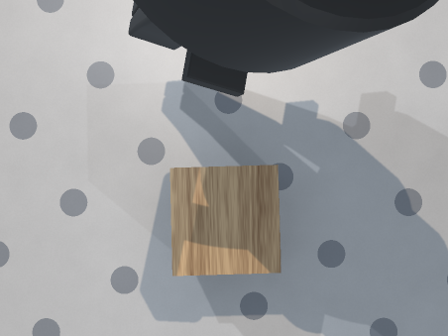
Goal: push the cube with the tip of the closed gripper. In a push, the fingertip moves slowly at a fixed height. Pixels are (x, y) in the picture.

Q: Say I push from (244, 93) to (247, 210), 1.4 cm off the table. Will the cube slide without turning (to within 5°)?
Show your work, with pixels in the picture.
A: In the picture, it goes mostly down.
The center of mass is at (230, 220).
The push's line passes right of the center of mass.
Pushing down, right of the center of mass, turns it clockwise.
Answer: No
